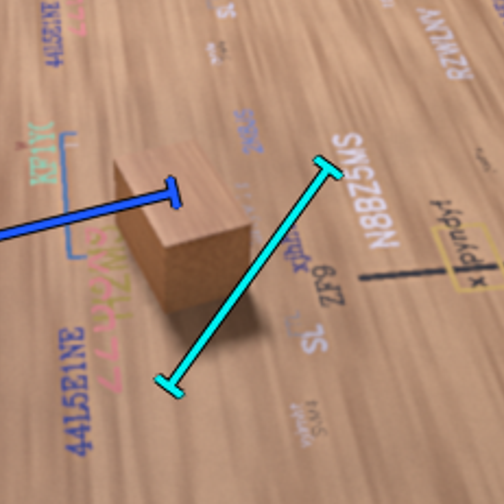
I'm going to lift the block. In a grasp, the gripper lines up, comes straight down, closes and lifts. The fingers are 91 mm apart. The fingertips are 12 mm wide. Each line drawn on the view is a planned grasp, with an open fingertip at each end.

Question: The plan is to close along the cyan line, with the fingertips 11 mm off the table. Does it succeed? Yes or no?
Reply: No
